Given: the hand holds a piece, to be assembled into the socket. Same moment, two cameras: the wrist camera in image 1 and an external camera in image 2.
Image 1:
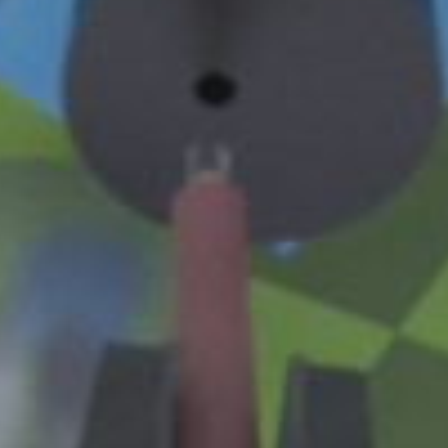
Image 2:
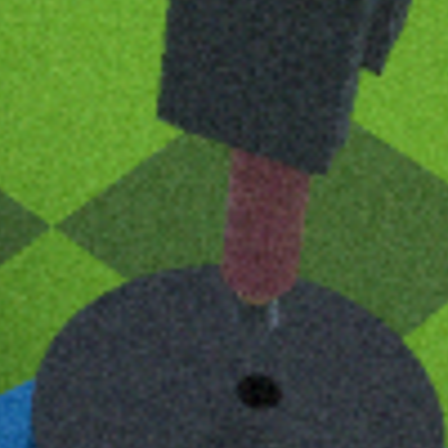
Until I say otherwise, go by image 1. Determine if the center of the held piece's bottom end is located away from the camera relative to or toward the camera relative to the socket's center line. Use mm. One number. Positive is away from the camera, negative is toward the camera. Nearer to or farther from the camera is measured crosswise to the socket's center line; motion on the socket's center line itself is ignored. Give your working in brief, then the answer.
Image 1: tip at x=206, y=155, socket at x=215, y=90
Image 2: tip at x=253, y=322, socket at x=259, y=392
Let g be the gap along the axis, d the offset away from image 1's camera, and s the offset to the right in image 1
s ≈ -0.5 mm
In image 1 it looks 6.5 mm out along the axis: 0.58 g + 0.81 d = 6.5
In image 2 it looks -1.6 mm across the axis (right is positive): -0.98 d - 0.18 s = -1.6
Solving: g = 8.8 mm, d = 1.7 mm
Final answer: 1.7
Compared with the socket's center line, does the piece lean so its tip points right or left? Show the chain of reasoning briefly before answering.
Tip at x=206, y=155
30 mm back along its center line: x=213, y=376
If it were straight, that would be at x=194, y=369
The difference has a component of 19.4 px right
At about 11.68 px/mm, that's 19.4 / 11.68 = 1.7 mm
Its rear end leans asin(1.7 / 30) = 3° that way, so its tip points left
Final answer: left
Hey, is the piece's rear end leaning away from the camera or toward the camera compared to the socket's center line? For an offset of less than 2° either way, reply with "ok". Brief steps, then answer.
Tip at x=206, y=155
30 mm back along its center line: x=213, y=376
If it were straight, that would be at x=194, y=369
The difference has a component of 5.7 px away from the camera
At about 8.35 px/mm, that's 5.7 / 8.35 = 0.7 mm
Its rear end leans asin(0.7 / 30) = 1° that way, so its tip points toward the camera
Final answer: ok
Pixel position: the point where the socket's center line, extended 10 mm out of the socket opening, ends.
x=211, y=149
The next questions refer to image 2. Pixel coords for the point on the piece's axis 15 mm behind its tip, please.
x=265, y=217
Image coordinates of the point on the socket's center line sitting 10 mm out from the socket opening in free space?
x=271, y=322
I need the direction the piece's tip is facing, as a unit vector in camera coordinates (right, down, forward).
[0.04, 0.65, 0.75]
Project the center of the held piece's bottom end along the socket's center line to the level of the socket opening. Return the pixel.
x=243, y=383
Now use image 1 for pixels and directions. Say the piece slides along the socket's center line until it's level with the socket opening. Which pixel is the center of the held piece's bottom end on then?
x=209, y=103
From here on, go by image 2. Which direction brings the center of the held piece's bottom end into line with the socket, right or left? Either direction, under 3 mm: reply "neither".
neither
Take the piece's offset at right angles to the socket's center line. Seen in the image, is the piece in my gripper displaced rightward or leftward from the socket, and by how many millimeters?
Leftward, 1.6 mm
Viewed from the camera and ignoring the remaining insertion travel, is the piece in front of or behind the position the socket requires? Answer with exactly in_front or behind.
behind
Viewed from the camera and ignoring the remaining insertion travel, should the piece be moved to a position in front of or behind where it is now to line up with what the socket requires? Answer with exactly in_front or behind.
in_front
